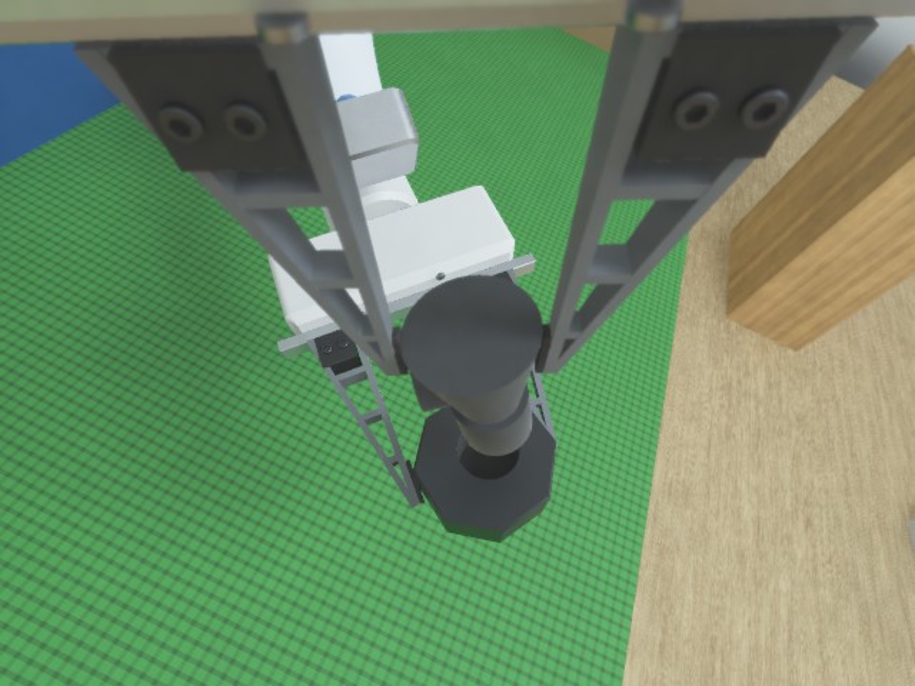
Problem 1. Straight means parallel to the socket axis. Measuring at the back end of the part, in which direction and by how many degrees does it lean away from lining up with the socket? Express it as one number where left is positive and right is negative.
+9°
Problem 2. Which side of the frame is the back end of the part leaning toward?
Left
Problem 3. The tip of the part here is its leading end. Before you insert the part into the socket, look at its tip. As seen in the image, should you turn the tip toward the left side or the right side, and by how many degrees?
The left side, 9 degrees
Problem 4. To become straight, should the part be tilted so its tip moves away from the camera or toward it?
It should be tilted so its tip moves away from the camera.
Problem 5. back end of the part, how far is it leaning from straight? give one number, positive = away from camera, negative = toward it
+2°
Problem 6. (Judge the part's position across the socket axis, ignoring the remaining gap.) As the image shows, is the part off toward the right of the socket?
Yes
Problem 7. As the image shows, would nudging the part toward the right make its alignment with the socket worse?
Yes
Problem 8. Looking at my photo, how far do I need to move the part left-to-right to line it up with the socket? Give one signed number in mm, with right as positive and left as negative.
-2.9 mm
